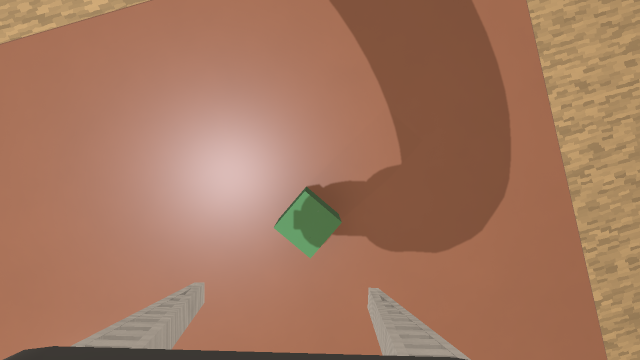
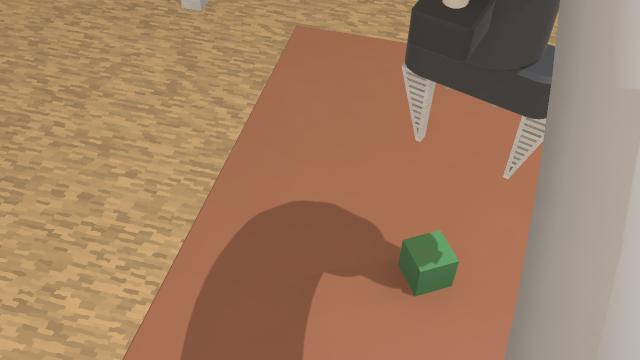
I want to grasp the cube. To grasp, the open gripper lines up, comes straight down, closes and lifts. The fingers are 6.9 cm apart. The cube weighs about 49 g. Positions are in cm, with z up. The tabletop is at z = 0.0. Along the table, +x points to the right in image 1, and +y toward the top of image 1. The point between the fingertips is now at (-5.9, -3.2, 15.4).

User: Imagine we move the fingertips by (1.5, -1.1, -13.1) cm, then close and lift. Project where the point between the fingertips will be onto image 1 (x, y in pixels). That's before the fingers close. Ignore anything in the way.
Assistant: (318, 240)

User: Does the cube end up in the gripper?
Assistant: No.
